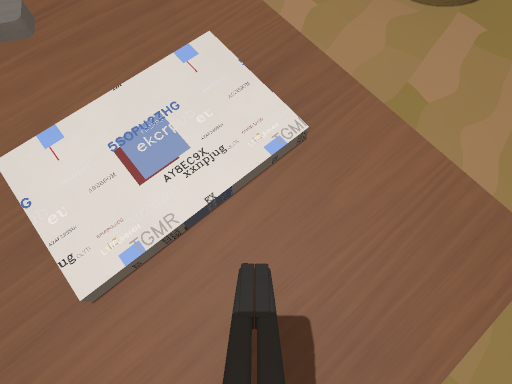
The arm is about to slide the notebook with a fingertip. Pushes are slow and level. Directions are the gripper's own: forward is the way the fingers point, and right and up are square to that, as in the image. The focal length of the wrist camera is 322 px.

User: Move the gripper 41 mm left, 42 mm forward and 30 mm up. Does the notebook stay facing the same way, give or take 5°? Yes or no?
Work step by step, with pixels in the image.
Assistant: The push goes from (254, 269) to (171, 162).
In the image, it goes mostly up.
The center of mass is at (158, 149).
The push's line passes through the center of mass.
Pushing up, through the center of mass, slides it with almost no turn.
Answer: Yes
